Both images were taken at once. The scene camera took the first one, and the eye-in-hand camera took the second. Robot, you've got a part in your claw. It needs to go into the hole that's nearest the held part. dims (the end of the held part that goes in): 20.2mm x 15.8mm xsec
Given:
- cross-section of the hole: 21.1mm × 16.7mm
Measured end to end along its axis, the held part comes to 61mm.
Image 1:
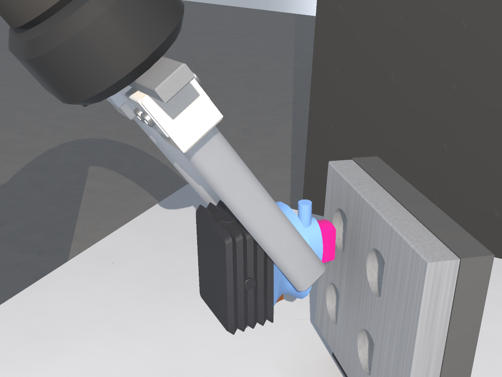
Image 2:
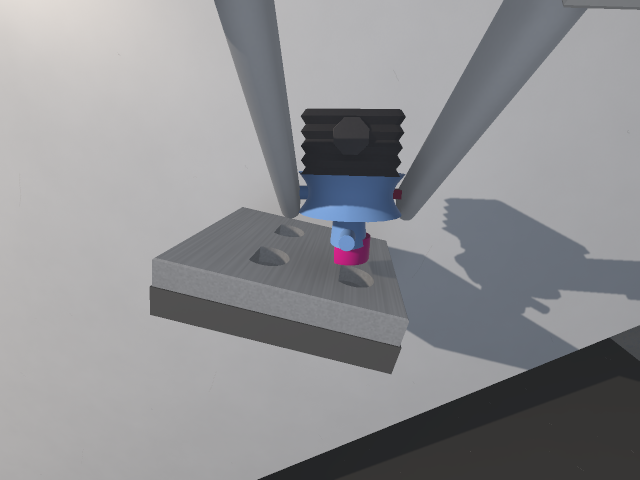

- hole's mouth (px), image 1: (340, 230)
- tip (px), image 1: (329, 239)
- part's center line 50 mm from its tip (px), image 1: (234, 264)
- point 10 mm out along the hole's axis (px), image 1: (321, 231)
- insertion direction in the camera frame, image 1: [0.96, -0.07, 0.25]
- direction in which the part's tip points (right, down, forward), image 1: [0.90, -0.20, 0.39]
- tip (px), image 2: (347, 258)
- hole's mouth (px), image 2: (352, 275)
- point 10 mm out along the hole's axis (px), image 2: (357, 257)
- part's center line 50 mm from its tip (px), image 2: (352, 146)
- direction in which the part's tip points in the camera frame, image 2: [-0.02, 0.95, 0.30]
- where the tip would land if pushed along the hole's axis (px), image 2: (343, 272)
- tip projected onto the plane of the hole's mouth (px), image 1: (343, 237)
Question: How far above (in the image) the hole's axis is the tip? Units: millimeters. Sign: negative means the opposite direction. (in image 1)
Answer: -3.9
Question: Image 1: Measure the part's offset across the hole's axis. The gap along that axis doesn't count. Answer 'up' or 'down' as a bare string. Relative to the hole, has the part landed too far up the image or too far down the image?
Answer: down
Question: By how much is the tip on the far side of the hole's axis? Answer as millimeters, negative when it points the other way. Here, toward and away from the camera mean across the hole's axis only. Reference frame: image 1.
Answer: -2.7
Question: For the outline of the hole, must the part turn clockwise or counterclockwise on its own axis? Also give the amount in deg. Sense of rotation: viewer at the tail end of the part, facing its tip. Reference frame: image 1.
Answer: counterclockwise, 1°
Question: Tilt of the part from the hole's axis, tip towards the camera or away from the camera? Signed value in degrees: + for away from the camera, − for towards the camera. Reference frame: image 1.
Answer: 8
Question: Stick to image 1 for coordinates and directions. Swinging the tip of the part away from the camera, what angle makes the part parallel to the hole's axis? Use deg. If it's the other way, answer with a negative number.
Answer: -8
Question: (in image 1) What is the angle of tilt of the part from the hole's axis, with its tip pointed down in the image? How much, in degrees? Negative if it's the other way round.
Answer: -8
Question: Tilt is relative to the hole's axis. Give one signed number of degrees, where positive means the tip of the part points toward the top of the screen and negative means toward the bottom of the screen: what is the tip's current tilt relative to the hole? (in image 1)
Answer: 8
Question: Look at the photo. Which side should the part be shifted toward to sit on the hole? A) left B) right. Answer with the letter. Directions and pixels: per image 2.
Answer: B
